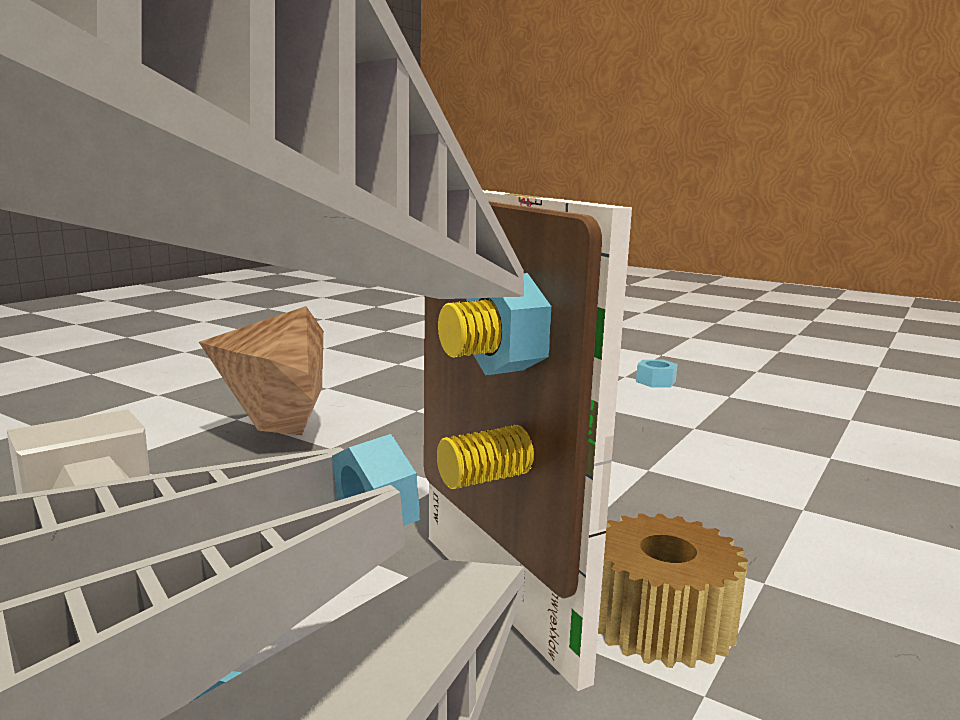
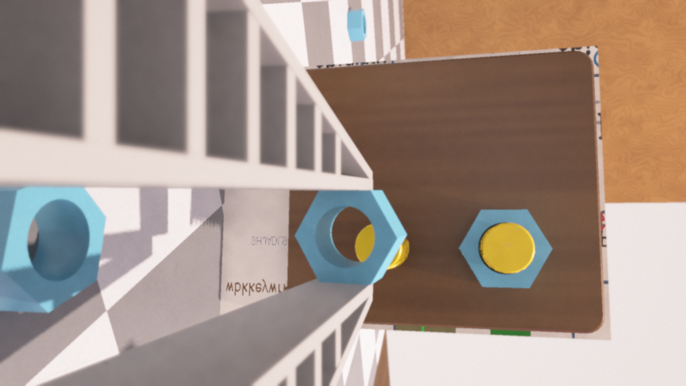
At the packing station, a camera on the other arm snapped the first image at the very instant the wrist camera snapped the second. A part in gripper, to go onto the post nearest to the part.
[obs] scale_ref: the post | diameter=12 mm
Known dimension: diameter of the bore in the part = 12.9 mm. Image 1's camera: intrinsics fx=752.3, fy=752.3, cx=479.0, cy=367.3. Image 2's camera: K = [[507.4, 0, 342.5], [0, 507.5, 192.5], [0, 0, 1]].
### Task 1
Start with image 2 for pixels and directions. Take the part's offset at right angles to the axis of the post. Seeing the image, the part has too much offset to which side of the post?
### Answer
The left
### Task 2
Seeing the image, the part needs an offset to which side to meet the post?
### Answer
The right
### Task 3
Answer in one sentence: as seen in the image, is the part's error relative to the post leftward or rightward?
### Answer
Its error is leftward.
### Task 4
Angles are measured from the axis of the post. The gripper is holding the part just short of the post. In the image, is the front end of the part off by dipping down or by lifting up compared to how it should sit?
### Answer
up
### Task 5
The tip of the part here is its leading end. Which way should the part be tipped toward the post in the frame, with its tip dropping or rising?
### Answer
dropping
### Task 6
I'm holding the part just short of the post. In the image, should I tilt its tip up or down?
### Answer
Down
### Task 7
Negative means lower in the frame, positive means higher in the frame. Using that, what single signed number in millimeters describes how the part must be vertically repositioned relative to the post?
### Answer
-3 mm
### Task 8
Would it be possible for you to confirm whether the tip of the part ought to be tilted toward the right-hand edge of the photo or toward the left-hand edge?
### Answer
It ought to be tilted toward the left-hand edge.
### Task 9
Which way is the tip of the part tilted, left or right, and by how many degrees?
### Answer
Right, 6 degrees
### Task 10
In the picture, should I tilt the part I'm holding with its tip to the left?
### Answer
Yes
